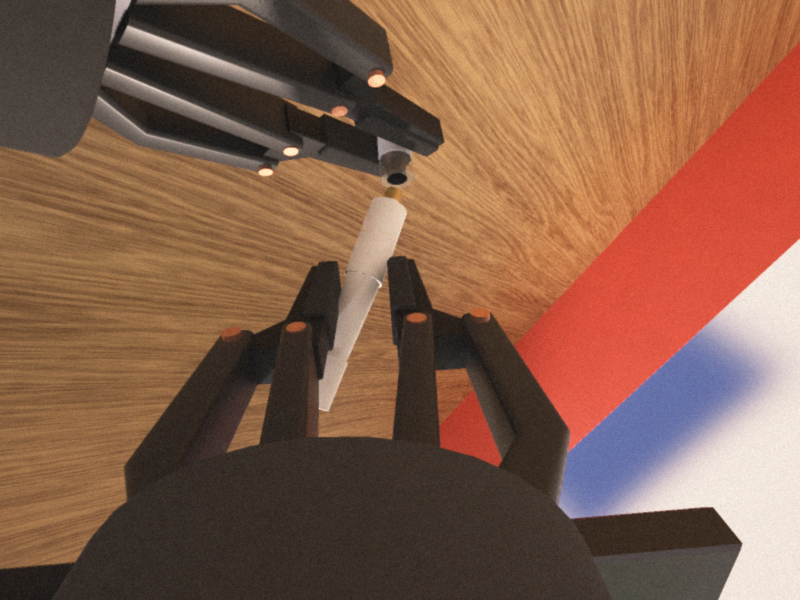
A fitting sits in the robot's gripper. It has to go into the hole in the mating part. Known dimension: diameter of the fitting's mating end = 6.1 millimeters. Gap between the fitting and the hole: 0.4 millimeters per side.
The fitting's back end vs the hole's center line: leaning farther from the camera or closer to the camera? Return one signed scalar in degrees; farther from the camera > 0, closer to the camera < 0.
-2

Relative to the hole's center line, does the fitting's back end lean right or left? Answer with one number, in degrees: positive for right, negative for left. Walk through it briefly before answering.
Tip at (394, 191)
50 mm back along its center line: (347, 321)
If it were straight, that would be at (406, 328)
The difference has a component of 57.9 px left
At about 3.13 px/mm, that's 57.9 / 3.13 = 18.5 mm
Its back end leans asin(18.5 / 50) = 22° that way, so its tip points right
Final answer: -22
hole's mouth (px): (397, 179)
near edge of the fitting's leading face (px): (394, 186)
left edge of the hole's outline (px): (387, 180)
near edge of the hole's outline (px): (396, 173)
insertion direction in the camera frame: [-0.08, -0.95, 0.30]
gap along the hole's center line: 5.1 mm
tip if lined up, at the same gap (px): (398, 191)
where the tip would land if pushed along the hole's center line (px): (393, 179)
